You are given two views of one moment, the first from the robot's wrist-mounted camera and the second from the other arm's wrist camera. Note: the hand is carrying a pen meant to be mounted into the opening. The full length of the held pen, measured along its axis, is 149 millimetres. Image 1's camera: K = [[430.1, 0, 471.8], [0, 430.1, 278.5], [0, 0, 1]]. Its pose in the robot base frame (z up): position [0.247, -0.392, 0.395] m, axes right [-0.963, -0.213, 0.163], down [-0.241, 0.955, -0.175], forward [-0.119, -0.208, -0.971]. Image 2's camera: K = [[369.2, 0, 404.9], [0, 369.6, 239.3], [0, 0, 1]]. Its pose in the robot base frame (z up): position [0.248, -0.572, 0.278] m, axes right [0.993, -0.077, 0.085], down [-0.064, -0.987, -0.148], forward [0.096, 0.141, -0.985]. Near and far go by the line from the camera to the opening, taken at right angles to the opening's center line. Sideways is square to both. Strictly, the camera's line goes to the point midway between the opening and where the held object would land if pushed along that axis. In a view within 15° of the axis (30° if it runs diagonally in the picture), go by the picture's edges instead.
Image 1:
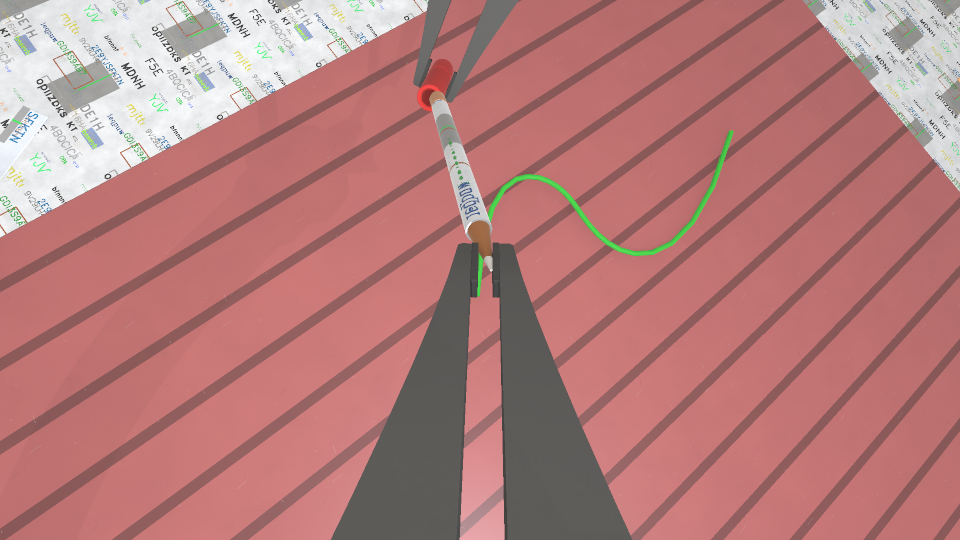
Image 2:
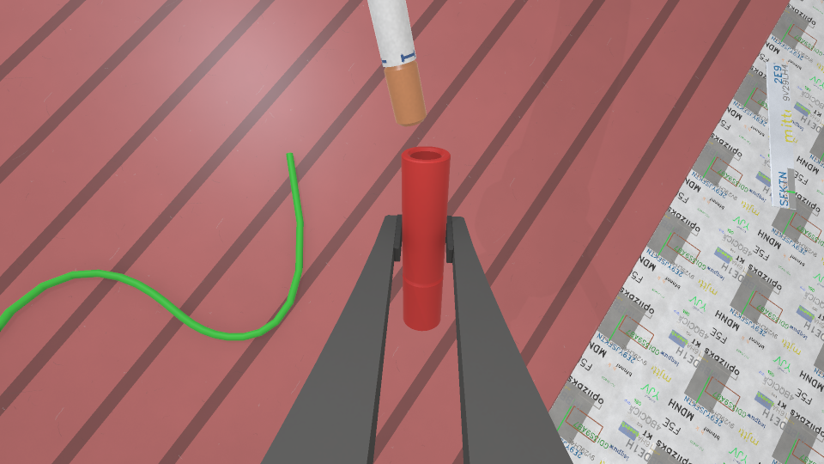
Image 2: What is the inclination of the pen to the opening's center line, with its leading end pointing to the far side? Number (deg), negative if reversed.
4
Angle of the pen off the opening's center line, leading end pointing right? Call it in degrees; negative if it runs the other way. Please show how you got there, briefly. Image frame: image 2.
Leading end at [412, 121]
20 mm back along its center line: [394, 38]
If it were straight, that would be at [412, 35]
The difference has a component of 17.7 px left
At about 4.23 px/mm, that's 17.7 / 4.23 = 4.2 mm
Its back end leans asin(4.2 / 20) = 12° that way, so its leading end points right
Answer: 12
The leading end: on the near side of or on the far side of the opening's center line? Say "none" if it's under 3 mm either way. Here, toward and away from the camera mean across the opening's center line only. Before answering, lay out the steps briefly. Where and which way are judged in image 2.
Image 2: leading end at [412, 121], opening at [425, 153]
Image 1: leading end at [437, 98], opening at [429, 98]
Let g be the gap along the axis, d the offset away from image 2's camera, and s the offset to the right in image 2
s ≈ -4.0 mm
In image 2 it looks 8.1 mm out along the axis: 0.95 g + 0.31 d + 0.01 s = 8.1
In image 1 it looks -1.8 mm out along the axis: 0.31 g + 0.95 d + 0.08 s = -1.8
Solving: g = 10.2 mm, d = -4.9 mm
Answer: Near side
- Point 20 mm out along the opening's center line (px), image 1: [424, 109]
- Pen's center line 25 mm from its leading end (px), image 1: [442, 114]
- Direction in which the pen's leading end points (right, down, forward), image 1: [-0.16, -0.63, 0.76]
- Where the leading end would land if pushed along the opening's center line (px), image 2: [411, 159]
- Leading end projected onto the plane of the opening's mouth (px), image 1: [439, 93]
